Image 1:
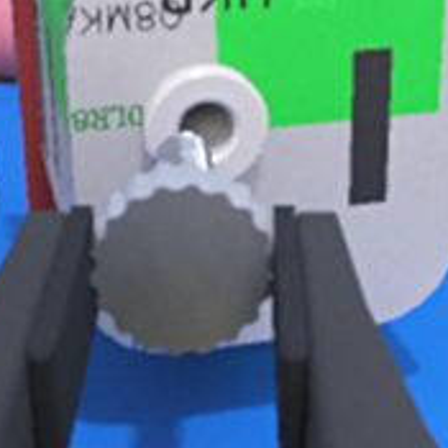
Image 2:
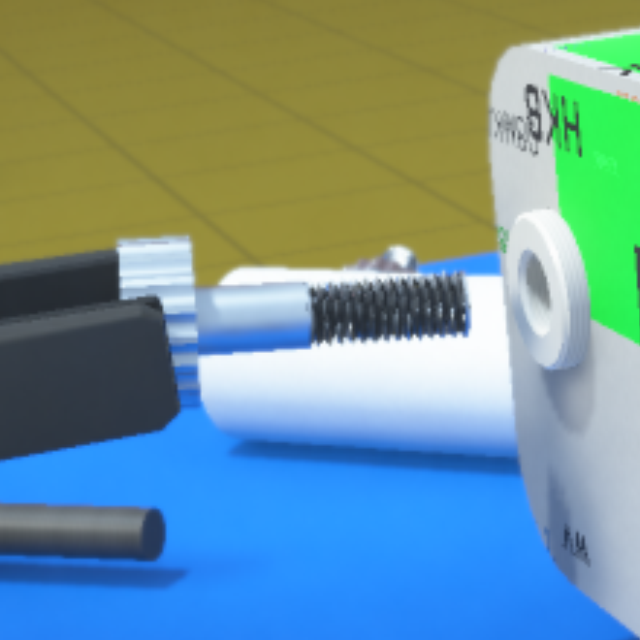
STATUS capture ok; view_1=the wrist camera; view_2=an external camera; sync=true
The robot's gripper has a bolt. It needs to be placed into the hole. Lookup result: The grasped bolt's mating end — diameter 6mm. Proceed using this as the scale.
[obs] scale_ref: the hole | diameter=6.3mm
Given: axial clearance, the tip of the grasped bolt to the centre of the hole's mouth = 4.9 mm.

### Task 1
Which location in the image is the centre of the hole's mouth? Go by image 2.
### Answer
[534, 292]
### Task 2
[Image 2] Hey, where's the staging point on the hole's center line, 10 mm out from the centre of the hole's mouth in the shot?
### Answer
[422, 312]
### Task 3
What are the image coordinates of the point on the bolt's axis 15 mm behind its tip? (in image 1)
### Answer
[183, 209]
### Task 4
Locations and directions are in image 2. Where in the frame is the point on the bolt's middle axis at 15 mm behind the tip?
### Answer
[289, 315]
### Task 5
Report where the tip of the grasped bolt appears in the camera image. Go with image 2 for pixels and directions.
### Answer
[466, 304]
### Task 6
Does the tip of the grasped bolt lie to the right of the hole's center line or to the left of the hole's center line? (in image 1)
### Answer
Left
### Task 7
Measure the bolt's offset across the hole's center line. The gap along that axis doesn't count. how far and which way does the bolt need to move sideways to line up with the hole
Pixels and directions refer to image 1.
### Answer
3.7 mm right
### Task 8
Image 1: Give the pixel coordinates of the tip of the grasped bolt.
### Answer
[183, 158]
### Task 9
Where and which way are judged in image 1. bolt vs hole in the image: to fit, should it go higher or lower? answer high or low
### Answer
high
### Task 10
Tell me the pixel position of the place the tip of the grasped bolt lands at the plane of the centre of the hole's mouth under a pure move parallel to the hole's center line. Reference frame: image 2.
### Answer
[519, 294]
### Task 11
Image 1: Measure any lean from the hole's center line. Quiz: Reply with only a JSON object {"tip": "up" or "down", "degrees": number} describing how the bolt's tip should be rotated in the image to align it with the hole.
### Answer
{"tip": "up", "degrees": 3}
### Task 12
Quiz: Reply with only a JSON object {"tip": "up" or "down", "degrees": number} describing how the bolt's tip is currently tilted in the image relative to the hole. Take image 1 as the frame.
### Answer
{"tip": "down", "degrees": 3}
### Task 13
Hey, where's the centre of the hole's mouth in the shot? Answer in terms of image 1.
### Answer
[207, 131]
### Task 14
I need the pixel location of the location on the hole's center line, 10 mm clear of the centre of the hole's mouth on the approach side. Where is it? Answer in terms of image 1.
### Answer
[231, 164]
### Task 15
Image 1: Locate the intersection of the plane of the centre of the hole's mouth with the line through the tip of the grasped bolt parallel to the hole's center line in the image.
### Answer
[174, 142]
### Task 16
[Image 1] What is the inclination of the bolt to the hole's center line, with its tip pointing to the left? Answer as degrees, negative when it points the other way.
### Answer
-12
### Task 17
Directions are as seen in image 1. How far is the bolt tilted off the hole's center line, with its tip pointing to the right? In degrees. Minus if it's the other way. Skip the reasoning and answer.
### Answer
+12
